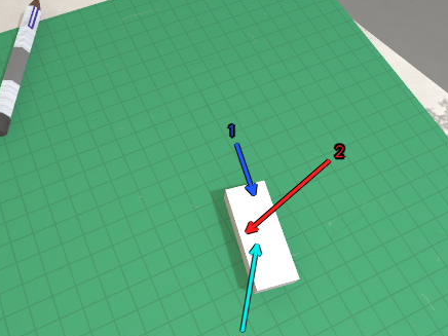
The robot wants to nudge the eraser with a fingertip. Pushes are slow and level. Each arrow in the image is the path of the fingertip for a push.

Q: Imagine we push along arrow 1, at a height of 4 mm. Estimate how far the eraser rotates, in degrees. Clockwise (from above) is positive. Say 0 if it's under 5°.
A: 0
